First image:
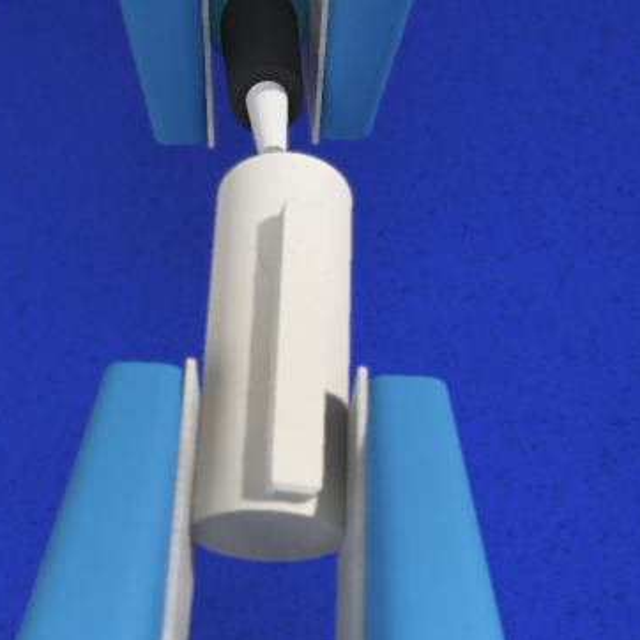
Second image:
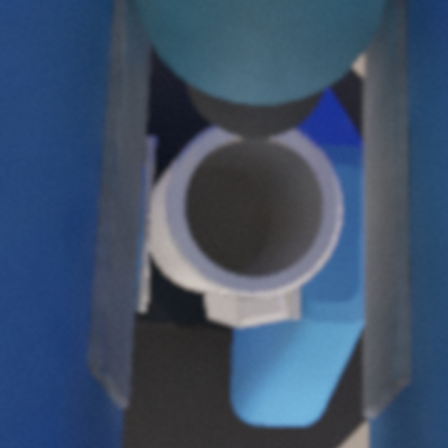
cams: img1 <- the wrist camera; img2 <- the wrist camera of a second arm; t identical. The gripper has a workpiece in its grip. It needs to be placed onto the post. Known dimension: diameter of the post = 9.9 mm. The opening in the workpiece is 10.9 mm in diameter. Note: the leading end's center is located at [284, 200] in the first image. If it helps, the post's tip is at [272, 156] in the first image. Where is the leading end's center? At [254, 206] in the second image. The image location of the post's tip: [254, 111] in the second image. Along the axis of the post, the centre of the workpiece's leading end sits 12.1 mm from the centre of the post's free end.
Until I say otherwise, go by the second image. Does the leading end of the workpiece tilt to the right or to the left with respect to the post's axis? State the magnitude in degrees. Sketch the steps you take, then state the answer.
Leading end at [254, 206]
30 mm back along its center line: [217, 220]
If it were straight, that would be at [250, 268]
The difference has a component of 32.4 px to the left
At about 10.26 px/mm, that's 32.4 / 10.26 = 3.2 mm
Its back end leans asin(3.2 / 30) = 6° that way, so its leading end points to the right
=> 6 deg right
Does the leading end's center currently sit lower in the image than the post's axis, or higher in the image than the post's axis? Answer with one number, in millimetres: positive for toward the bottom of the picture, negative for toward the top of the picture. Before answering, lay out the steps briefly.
Leading end at [254, 206], post at [254, 111]
Gap along the axis ≈ 12.1 mm
Pushed straight on, it lands at [256, 170]
Its miss has a component of 59.4 px toward the bottom of the picture
Scale that way ≈ 14.1 px/mm
Offset = 59.4 / 14.1 = 4.2 mm
=> 4.2
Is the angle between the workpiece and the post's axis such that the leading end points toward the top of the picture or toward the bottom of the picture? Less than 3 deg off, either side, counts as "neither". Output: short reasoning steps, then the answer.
Leading end at [254, 206]
30 mm back along its center line: [217, 220]
If it were straight, that would be at [250, 268]
The difference has a component of 46.3 px toward the top of the picture
At about 10.25 px/mm, that's 46.3 / 10.25 = 4.5 mm
Its back end leans asin(4.5 / 30) = 9° that way, so its leading end points toward the bottom of the picture
=> down
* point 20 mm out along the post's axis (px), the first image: [286, 287]
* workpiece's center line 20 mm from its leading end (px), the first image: [276, 370]
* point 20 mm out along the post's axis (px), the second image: [251, 175]
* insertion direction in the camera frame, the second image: [-0.03, -0.34, -0.94]
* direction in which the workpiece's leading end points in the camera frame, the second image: [0.08, -0.19, -0.98]
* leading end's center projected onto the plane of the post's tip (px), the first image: [275, 123]
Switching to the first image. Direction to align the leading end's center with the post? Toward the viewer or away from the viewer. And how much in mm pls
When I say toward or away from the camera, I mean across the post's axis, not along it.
4.1 mm away
